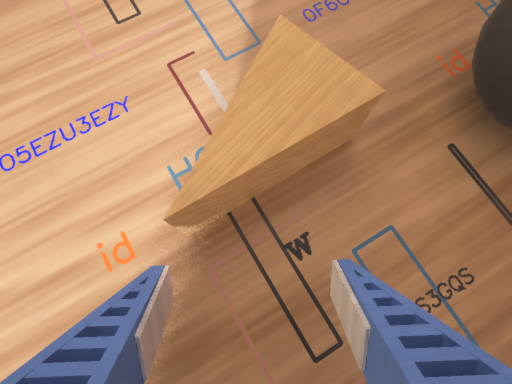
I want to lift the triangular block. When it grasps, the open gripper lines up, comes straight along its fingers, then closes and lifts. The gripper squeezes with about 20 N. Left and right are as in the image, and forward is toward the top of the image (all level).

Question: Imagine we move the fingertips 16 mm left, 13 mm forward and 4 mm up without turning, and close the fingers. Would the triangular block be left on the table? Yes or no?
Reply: Yes

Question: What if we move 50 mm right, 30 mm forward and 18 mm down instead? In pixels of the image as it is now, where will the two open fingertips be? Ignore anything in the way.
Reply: (310, 207) and (436, 203)

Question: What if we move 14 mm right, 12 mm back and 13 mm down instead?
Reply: (218, 316) and (363, 311)

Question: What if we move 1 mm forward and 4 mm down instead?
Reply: (174, 281) and (326, 275)

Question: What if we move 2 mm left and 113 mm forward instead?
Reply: (185, 4) and (308, 2)
